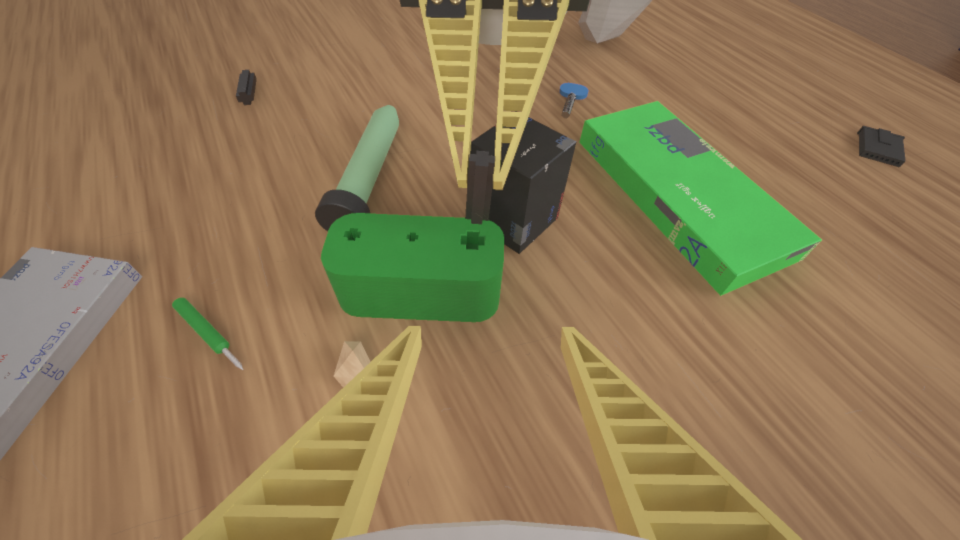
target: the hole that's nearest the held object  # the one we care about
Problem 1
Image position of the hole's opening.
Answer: (472, 239)
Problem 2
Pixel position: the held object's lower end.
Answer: (476, 216)
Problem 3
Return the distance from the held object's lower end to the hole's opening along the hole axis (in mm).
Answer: 11
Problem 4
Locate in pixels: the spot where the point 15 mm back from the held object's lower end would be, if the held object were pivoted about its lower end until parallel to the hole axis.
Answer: (477, 190)
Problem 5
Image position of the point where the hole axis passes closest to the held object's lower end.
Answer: (472, 223)
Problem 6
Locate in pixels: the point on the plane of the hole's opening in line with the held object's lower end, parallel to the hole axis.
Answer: (476, 233)
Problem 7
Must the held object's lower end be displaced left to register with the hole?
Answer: Yes
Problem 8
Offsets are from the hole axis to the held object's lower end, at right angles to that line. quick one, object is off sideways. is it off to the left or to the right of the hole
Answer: to the right
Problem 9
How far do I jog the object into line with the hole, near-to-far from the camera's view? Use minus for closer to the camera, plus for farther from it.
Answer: -4 mm
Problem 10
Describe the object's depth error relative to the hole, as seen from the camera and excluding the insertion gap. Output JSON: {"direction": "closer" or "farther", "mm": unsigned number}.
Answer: {"direction": "farther", "mm": 4}
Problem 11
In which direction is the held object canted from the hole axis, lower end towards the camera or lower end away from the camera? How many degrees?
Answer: 5 degrees towards
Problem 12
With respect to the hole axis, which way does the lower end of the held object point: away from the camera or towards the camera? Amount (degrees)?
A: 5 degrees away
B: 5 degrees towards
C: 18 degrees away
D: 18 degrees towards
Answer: B
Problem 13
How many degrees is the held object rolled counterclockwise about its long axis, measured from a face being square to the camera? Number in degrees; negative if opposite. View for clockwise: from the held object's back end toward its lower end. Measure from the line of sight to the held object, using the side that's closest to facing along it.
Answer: 1
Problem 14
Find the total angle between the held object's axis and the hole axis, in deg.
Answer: 6
